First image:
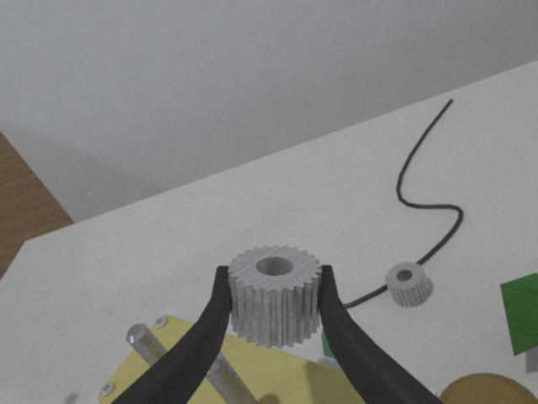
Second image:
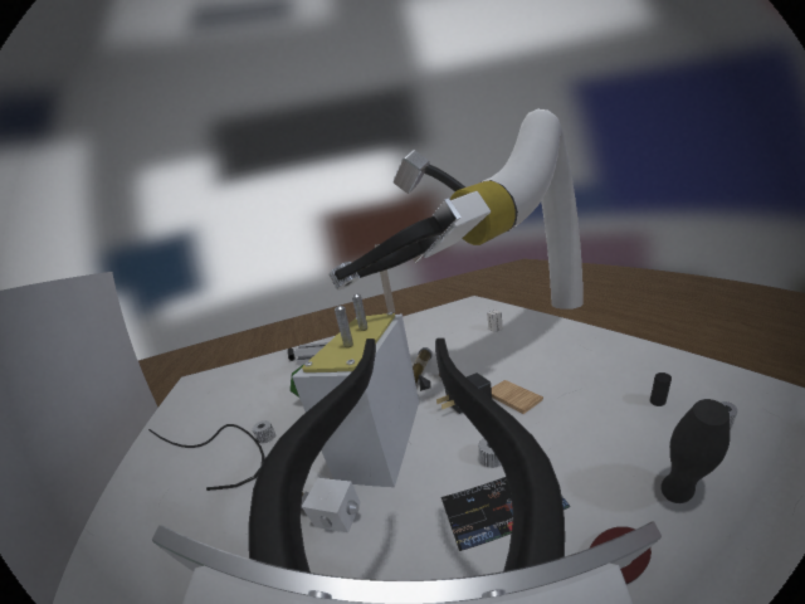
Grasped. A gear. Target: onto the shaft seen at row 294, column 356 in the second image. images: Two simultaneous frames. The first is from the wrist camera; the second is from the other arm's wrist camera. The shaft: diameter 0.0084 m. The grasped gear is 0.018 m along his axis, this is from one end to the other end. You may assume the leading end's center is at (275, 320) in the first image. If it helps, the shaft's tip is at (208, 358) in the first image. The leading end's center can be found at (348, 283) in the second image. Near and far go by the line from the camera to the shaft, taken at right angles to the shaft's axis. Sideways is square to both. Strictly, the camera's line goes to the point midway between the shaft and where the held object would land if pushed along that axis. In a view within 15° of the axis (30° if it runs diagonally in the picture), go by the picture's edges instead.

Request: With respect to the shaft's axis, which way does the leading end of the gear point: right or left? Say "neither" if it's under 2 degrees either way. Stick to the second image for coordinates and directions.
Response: Right

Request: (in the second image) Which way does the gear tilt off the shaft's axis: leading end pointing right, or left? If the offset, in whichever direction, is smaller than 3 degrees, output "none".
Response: Right

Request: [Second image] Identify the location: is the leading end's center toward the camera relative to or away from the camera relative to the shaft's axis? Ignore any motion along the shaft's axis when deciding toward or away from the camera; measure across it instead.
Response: Away

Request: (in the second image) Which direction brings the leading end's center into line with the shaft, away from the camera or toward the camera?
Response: Toward

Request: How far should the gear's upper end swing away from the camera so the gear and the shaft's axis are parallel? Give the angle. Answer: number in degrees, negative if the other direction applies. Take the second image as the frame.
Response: -19

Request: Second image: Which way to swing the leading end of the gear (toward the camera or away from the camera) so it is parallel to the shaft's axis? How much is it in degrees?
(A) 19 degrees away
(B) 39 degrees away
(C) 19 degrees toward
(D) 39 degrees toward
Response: A
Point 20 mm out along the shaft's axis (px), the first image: (177, 317)
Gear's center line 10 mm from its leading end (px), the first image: (275, 290)
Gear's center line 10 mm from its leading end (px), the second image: (343, 275)
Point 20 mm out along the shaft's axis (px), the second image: (351, 273)
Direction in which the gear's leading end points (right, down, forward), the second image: [0.50, 0.86, -0.05]
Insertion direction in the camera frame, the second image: [0.18, 0.96, 0.23]
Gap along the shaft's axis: 8.0 mm
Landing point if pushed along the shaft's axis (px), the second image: (350, 291)
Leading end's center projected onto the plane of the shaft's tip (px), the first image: (285, 337)
